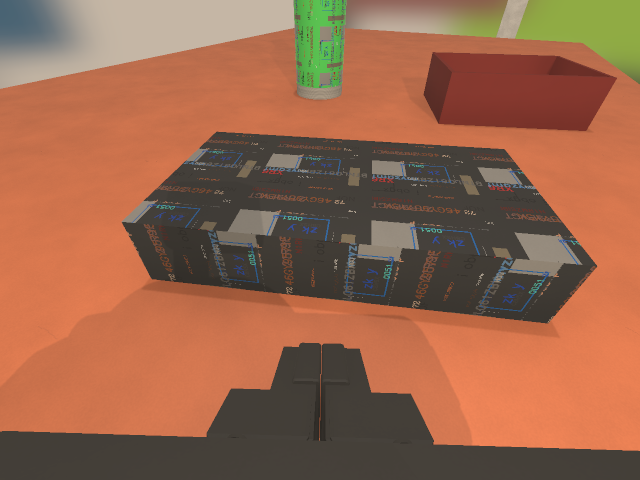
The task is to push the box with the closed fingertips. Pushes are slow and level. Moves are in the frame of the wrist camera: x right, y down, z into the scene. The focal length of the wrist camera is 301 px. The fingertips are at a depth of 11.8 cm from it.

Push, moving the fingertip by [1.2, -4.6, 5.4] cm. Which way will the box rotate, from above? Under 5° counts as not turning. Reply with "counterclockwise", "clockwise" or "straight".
straight

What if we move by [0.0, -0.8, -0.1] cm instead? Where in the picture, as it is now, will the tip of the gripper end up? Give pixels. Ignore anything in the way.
[321, 353]

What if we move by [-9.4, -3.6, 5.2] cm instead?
[153, 268]
